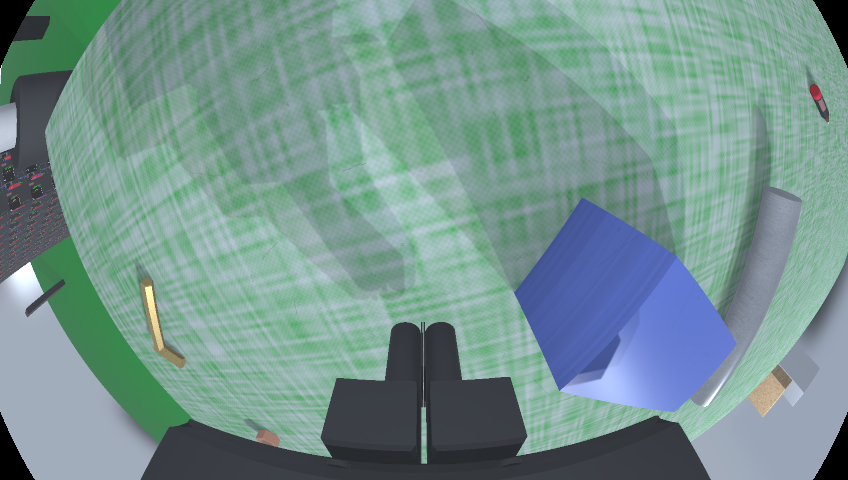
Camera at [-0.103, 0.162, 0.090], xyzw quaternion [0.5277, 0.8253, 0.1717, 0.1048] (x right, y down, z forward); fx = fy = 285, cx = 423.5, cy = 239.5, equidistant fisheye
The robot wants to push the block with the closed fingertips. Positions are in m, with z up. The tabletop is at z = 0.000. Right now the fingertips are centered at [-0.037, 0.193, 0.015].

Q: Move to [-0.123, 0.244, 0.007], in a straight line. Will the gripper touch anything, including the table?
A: Yes
